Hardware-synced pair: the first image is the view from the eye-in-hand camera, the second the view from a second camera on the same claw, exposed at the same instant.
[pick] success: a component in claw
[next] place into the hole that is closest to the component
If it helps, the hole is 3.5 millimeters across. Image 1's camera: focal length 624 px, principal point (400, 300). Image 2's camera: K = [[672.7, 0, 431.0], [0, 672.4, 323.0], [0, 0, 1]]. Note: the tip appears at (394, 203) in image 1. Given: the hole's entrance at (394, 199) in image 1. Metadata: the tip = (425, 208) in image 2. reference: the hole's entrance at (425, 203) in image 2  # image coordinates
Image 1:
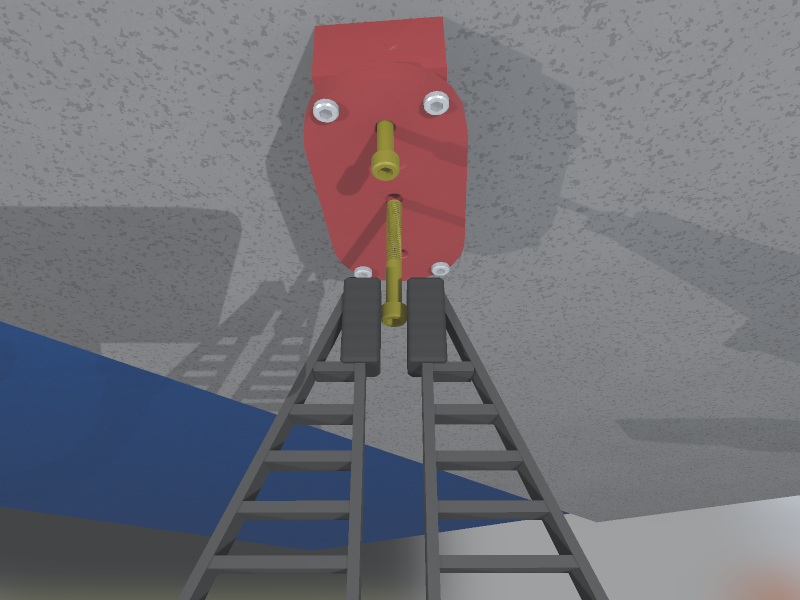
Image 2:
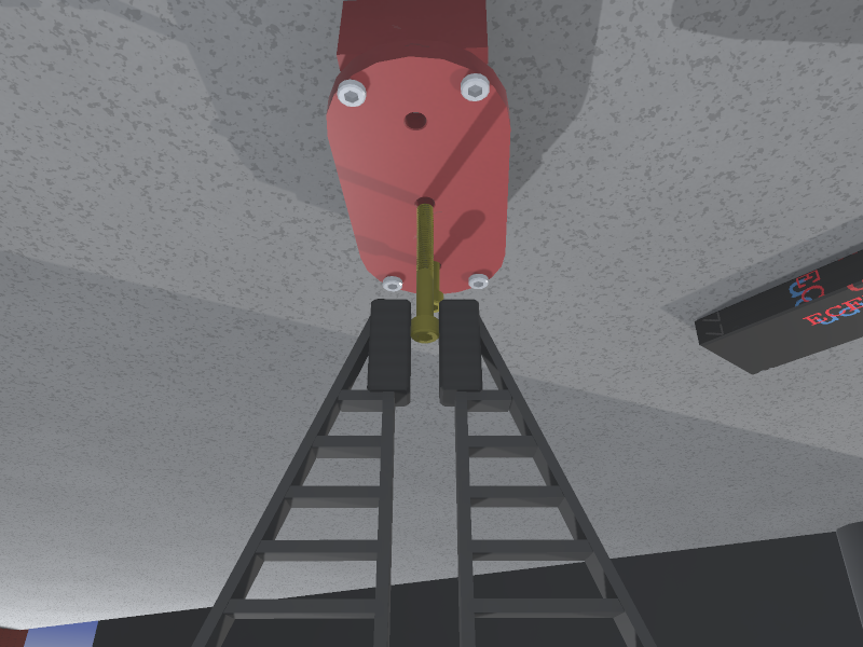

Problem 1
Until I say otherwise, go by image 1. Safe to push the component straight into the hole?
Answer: Yes. It's lined up and straight, so push it straight in.
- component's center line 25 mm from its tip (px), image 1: (393, 313)
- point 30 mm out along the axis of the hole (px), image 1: (396, 333)
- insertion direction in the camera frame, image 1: [-0.02, -0.87, 0.49]
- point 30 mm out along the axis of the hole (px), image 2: (421, 349)
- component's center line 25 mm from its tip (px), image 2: (424, 328)
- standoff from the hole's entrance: 0.0011 m
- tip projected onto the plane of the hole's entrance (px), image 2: (425, 203)
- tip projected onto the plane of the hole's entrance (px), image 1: (394, 199)
